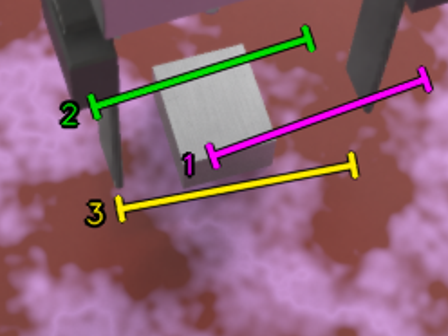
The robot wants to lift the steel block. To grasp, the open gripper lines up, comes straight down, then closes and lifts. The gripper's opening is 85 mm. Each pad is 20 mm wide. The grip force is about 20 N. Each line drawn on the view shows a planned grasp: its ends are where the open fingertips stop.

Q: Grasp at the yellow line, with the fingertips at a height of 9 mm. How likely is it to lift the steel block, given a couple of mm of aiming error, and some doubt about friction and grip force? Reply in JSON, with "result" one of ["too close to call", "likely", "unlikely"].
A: {"result": "unlikely"}
